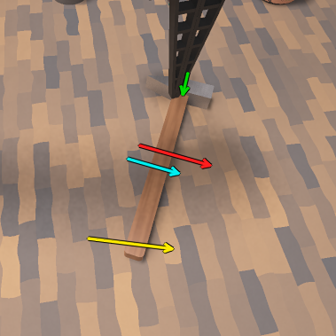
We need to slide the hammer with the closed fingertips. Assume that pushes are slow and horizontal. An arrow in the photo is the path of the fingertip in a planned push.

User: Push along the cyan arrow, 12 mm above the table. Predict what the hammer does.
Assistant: It slides, and turns counterclockwise by about 20° (seen from above).
